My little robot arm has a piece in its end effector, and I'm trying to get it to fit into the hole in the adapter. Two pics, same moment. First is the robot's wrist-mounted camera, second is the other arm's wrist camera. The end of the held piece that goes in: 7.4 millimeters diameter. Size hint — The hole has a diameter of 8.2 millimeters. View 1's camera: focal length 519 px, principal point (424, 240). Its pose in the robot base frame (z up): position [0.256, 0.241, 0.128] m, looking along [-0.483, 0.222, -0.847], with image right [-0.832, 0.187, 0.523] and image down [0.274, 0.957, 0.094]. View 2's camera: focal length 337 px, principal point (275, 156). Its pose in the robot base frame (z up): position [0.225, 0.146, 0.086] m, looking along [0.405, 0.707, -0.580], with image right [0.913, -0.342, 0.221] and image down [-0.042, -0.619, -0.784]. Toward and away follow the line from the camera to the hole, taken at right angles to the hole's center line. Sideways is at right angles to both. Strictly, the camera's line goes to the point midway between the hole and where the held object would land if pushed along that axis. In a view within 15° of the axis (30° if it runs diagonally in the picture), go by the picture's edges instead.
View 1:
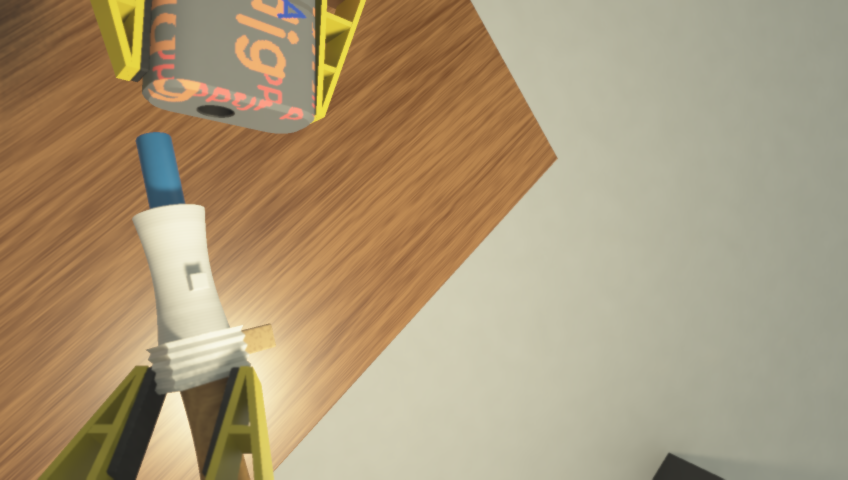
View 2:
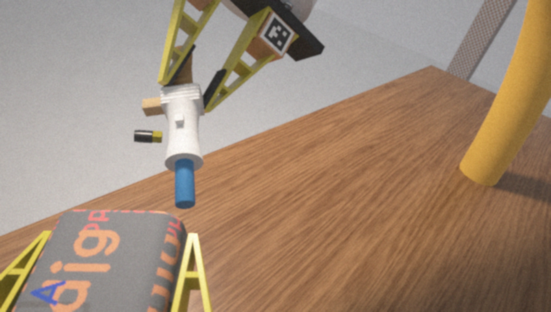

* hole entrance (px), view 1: (215, 111)
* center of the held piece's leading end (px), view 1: (153, 138)
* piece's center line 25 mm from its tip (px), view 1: (175, 243)
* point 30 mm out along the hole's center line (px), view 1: (213, 231)
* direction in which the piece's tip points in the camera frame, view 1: [-0.25, -0.96, 0.10]
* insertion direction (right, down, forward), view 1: [-0.02, -0.99, 0.11]
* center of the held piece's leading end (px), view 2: (185, 205)
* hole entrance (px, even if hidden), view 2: (139, 226)
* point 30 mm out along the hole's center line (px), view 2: (160, 161)
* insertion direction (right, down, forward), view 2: [-0.01, 0.74, -0.67]
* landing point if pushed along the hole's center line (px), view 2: (180, 228)
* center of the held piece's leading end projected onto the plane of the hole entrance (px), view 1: (154, 98)
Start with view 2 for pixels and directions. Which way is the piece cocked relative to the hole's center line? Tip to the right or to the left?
right
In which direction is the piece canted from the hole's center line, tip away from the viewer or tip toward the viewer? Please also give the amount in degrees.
5° away
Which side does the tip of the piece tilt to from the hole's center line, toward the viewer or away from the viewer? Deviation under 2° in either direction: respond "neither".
away
